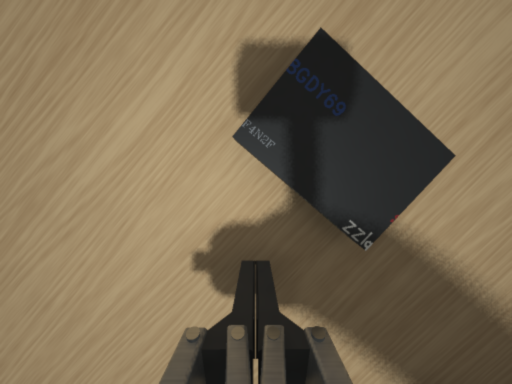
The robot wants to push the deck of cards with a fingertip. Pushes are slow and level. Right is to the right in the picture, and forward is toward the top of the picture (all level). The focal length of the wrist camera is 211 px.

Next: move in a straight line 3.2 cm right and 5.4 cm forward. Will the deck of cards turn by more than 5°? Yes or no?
No

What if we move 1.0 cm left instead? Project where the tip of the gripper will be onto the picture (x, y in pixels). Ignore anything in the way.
[236, 278]

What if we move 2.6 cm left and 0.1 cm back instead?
[207, 279]

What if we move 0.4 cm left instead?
[248, 278]
